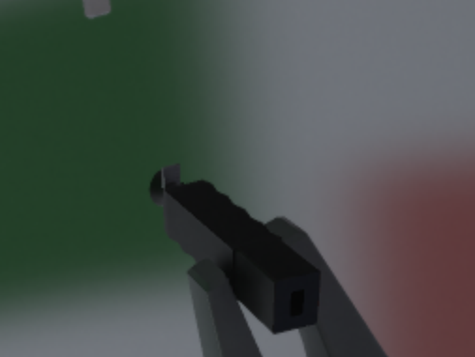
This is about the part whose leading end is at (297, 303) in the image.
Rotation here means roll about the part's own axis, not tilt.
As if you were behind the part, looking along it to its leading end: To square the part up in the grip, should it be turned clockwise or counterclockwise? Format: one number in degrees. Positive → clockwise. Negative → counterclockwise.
20
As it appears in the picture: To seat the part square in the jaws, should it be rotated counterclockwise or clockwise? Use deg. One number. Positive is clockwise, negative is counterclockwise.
-20
